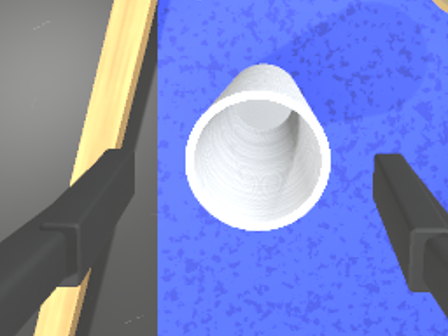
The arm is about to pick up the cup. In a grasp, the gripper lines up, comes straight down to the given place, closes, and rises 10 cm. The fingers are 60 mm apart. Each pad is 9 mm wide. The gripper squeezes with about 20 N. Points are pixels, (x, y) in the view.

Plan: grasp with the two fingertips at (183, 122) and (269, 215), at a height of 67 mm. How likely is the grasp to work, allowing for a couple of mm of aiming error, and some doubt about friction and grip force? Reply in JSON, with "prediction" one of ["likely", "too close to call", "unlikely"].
{"prediction": "too close to call"}
